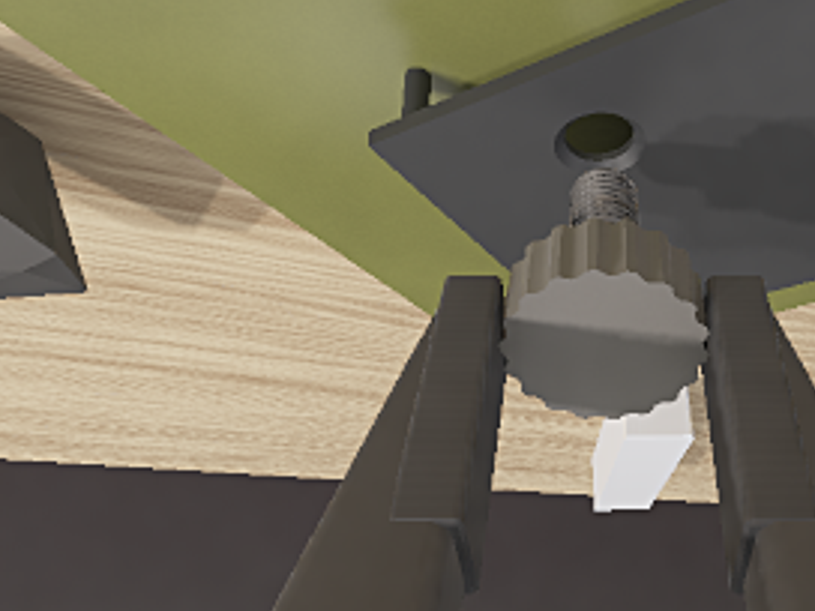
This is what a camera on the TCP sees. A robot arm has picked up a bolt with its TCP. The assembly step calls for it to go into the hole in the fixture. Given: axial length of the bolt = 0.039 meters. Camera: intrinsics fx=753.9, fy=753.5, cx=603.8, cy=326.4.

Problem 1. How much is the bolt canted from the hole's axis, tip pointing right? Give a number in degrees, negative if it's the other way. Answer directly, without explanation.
+2

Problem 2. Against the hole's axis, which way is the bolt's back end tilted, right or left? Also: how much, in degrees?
2° left

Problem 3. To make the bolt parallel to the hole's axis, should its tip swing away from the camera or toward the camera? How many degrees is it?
20° toward

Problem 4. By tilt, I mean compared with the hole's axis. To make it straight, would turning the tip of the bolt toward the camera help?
Yes
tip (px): (604, 195)
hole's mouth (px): (600, 145)
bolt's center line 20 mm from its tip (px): (604, 267)
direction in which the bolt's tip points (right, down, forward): [0.00, -0.68, 0.73]
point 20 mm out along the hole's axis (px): (607, 236)
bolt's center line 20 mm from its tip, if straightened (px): (611, 294)
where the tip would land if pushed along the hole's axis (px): (600, 145)
